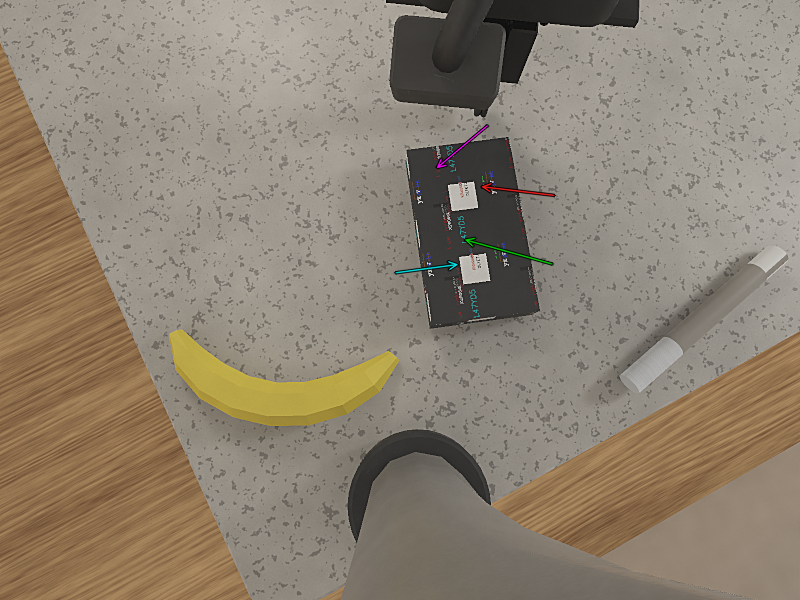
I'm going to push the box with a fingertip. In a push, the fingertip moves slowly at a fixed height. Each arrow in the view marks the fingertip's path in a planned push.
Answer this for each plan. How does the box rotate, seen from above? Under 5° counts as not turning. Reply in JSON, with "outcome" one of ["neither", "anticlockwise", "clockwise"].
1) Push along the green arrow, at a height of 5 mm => {"outcome": "clockwise"}
